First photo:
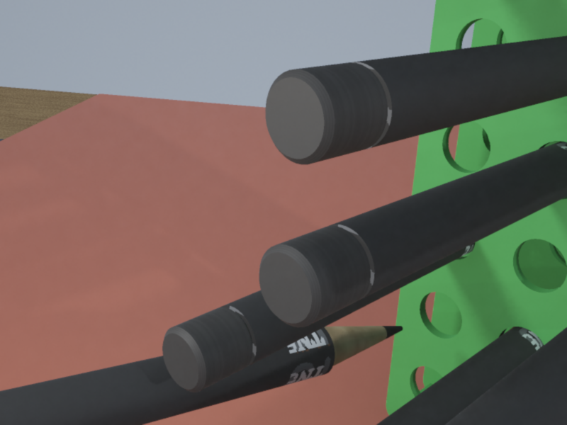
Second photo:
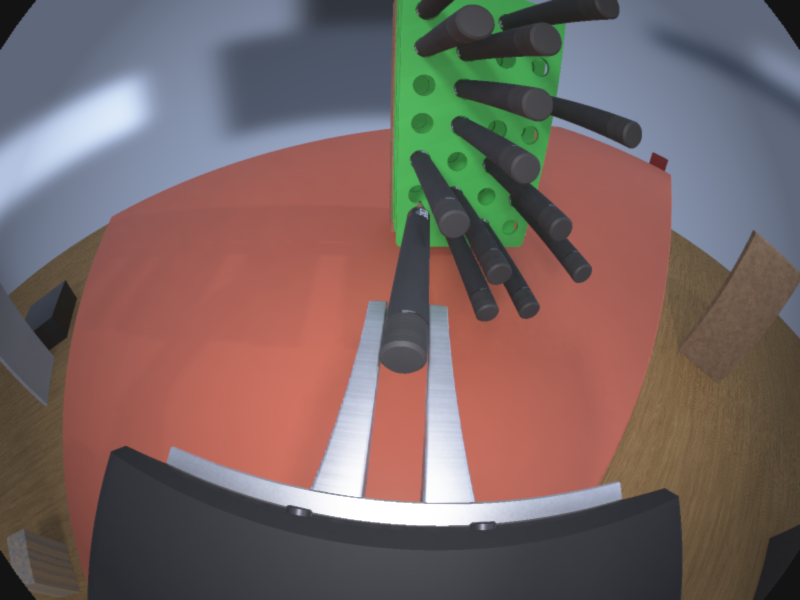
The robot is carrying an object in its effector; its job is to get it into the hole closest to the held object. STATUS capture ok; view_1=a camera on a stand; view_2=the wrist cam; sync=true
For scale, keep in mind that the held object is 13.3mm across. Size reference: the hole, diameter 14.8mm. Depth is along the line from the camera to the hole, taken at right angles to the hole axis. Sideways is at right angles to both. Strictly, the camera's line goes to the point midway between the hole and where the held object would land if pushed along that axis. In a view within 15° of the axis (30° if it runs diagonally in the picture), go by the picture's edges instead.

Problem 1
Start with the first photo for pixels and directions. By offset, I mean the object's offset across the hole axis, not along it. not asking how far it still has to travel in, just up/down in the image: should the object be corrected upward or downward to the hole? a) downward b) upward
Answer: a
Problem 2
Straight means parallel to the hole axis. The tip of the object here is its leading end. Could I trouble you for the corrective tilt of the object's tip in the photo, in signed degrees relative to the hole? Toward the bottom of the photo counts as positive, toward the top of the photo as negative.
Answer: -12°
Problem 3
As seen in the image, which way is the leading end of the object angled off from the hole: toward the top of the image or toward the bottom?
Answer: bottom
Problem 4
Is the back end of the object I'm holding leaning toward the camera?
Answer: No.
